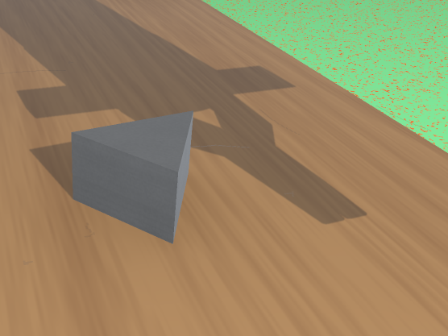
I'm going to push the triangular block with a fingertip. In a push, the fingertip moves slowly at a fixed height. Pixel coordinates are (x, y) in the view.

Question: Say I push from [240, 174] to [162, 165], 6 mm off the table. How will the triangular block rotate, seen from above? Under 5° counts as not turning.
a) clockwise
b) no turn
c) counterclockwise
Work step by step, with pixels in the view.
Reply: In the view, it goes mostly left.
The center of mass is at [146, 170]. Projected to the push's height, it's at [145, 187].
The push's line passes above the center of mass.
Pushing left, above the center of mass, turns it counterclockwise.
Answer: c
